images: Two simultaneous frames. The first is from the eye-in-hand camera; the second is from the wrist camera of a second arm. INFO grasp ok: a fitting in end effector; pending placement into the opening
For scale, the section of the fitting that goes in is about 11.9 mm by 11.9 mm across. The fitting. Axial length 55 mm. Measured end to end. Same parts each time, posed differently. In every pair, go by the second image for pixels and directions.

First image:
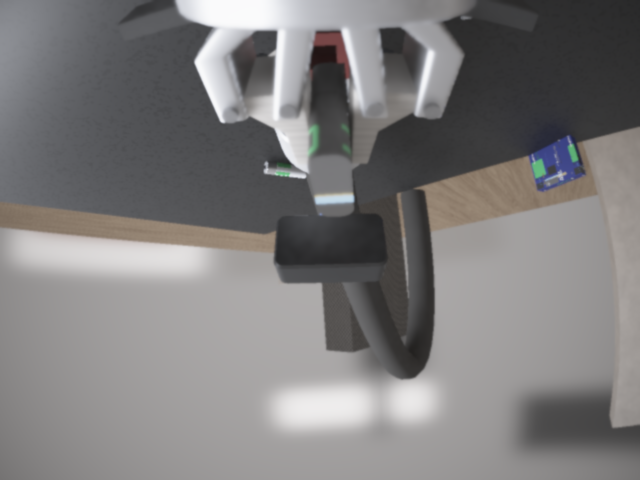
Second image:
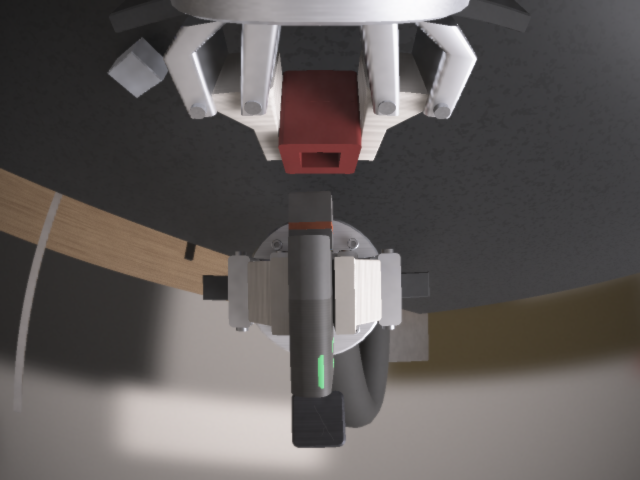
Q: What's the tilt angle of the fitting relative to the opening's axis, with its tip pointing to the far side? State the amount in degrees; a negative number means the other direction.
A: -2

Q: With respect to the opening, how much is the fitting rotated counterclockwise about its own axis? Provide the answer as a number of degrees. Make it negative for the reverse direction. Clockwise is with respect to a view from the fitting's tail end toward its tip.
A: 4

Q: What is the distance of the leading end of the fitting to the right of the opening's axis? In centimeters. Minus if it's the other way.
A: -0.2

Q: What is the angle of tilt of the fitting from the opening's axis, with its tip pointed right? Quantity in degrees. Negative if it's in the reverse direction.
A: -1

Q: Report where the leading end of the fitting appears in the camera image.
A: (311, 196)

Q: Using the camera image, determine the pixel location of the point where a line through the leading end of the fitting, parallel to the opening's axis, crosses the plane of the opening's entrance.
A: (311, 159)

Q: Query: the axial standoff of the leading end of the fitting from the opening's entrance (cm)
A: 1.2 cm

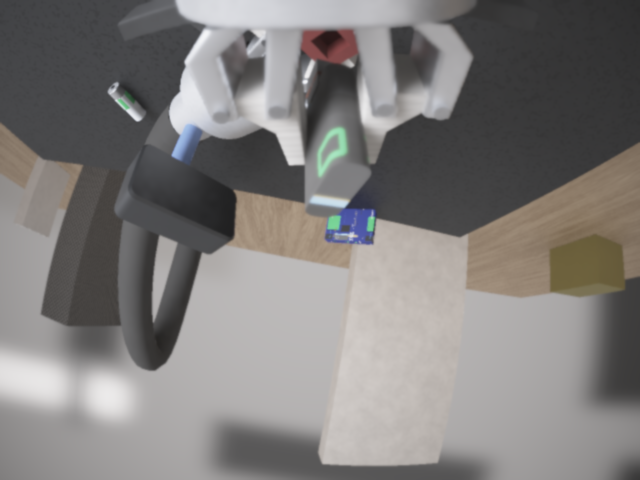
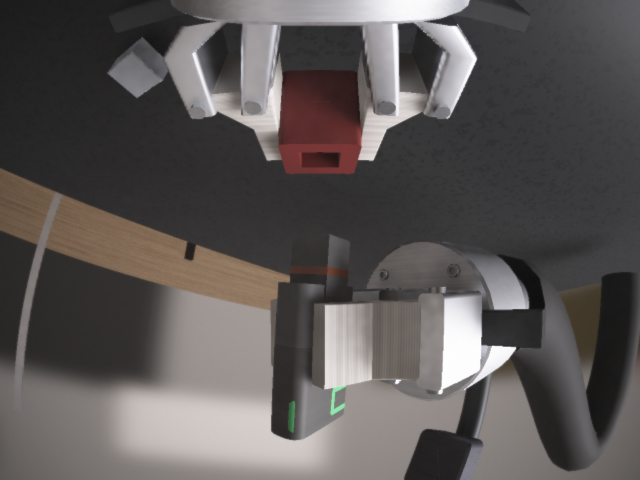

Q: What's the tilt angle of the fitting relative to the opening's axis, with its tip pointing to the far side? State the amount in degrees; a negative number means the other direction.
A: 0

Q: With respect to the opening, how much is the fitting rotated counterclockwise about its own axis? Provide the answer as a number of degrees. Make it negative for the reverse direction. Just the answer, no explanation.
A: 32

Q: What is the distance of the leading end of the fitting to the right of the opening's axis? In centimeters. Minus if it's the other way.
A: 0.1

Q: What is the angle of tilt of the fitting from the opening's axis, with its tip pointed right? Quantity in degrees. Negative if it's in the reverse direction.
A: 4

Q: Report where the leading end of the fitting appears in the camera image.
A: (322, 238)

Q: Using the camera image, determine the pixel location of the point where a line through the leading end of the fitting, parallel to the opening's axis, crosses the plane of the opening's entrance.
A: (322, 158)

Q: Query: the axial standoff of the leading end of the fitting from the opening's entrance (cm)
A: 2.5 cm

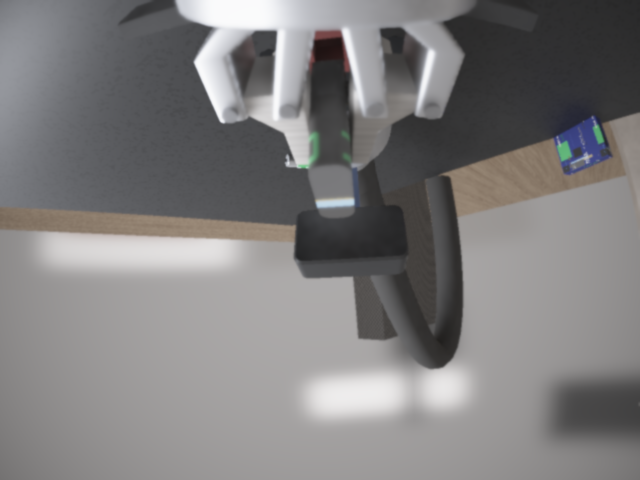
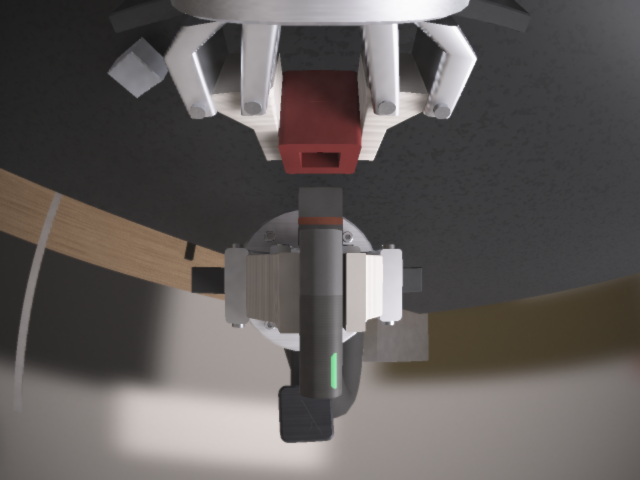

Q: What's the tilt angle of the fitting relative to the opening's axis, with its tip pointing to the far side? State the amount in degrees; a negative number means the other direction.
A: 0

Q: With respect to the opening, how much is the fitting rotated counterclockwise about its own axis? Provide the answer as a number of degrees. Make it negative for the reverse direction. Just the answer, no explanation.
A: -1

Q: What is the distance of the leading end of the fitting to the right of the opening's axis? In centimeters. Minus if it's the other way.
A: 0.0

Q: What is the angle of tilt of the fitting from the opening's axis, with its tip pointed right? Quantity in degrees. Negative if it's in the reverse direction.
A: 0

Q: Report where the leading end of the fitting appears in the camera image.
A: (320, 192)

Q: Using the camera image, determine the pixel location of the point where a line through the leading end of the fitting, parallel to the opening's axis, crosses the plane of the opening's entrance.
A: (320, 157)

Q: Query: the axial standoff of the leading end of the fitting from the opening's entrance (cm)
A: 1.1 cm

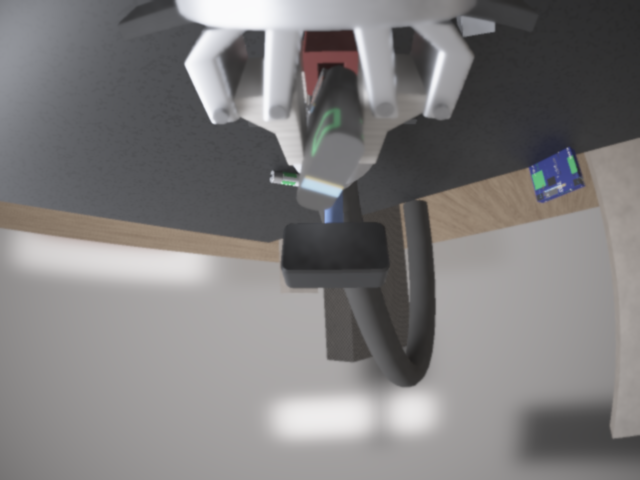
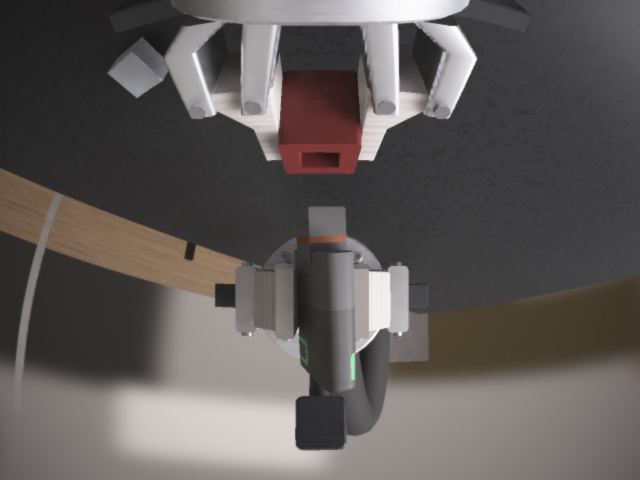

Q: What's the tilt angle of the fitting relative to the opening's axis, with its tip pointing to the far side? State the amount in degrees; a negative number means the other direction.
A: -10

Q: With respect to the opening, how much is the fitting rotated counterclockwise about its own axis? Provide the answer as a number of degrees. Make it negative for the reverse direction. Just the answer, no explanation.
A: -22

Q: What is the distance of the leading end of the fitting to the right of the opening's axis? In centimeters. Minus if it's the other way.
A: 0.0

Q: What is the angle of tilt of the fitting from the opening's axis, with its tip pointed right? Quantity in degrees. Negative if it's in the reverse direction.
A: -2

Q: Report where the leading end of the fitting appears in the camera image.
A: (319, 208)

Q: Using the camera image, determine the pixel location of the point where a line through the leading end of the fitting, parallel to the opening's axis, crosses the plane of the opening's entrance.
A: (319, 165)

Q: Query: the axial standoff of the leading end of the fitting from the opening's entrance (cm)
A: 1.4 cm

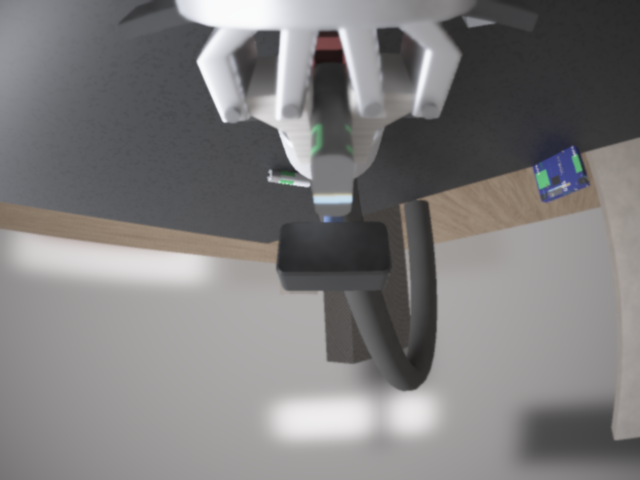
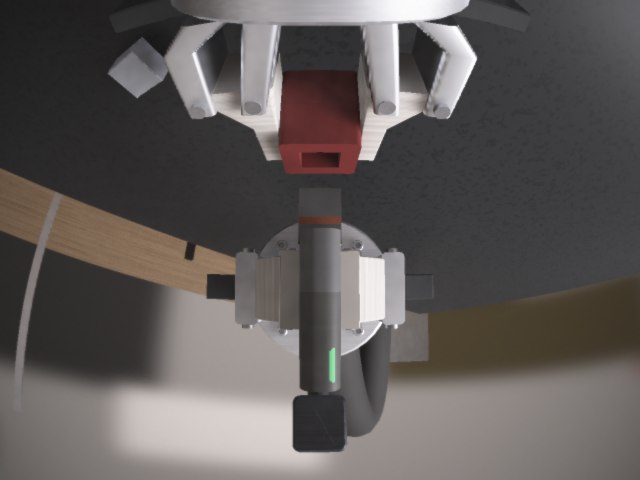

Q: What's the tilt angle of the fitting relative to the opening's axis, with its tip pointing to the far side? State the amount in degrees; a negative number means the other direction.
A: 0

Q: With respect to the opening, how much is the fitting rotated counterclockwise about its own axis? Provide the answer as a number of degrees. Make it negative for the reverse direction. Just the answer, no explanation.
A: 0

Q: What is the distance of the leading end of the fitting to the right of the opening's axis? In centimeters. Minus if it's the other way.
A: 0.0

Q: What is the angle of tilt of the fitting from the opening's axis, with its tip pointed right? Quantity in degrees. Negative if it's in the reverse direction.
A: 0

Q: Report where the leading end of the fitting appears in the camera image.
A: (320, 193)

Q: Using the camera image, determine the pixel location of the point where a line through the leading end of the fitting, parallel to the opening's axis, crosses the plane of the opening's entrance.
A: (320, 160)

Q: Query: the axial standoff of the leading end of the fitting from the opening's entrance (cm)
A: 1.1 cm

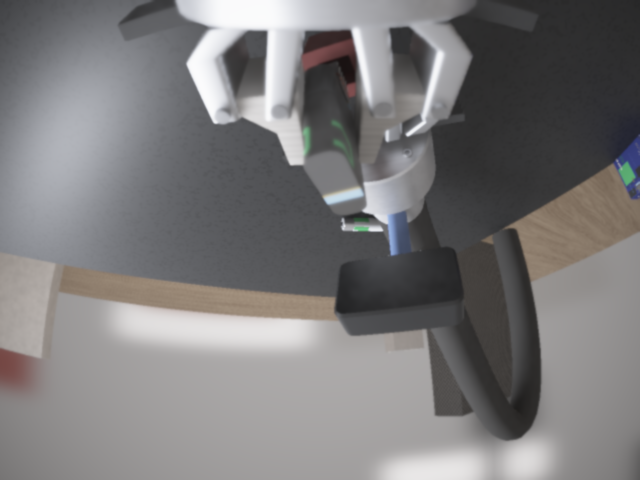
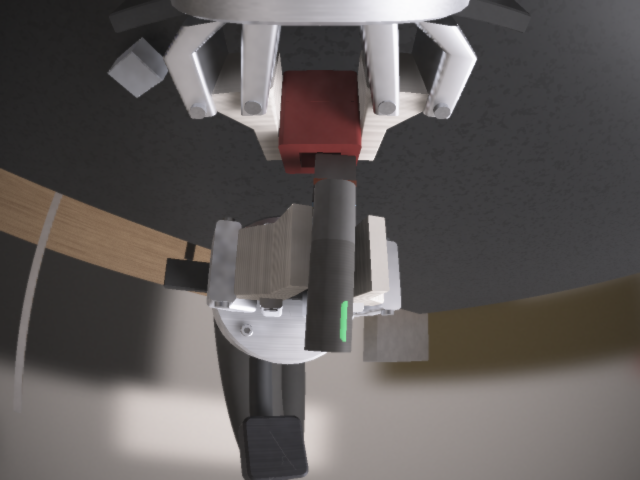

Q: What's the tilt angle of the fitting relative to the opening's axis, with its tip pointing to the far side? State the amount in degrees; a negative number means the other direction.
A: 10

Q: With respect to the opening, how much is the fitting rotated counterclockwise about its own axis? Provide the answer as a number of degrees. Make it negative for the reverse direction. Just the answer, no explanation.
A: 0

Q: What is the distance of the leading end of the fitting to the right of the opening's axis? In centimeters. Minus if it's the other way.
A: 0.5

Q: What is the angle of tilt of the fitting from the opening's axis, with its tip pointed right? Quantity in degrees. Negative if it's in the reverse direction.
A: 3

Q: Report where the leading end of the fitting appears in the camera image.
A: (334, 164)

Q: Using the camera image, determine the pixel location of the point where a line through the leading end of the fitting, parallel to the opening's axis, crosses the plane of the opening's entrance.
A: (334, 160)

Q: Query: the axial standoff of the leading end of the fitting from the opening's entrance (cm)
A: 0.1 cm
